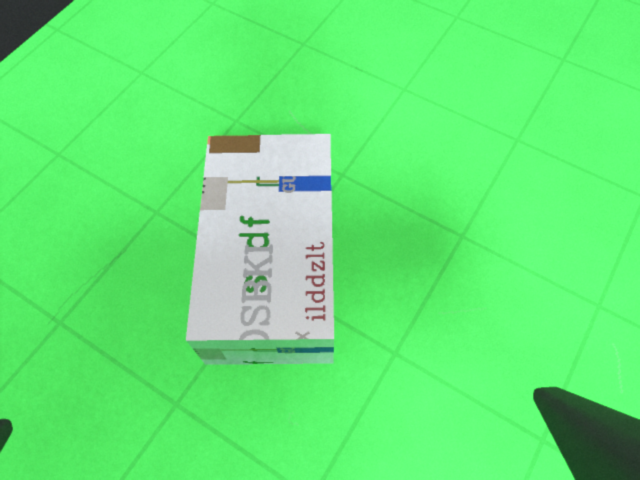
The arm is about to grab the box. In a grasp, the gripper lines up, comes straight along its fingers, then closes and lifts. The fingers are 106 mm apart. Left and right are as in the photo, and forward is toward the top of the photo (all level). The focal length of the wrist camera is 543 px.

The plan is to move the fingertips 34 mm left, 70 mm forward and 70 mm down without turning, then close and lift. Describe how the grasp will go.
It's held firmly, and lifts cleanly.

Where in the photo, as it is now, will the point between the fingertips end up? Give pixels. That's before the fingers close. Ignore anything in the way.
(208, 251)

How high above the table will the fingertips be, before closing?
22 mm

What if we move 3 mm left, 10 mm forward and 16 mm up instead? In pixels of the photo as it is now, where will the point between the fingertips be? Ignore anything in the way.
(252, 339)

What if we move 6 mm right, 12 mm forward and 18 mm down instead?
(305, 371)
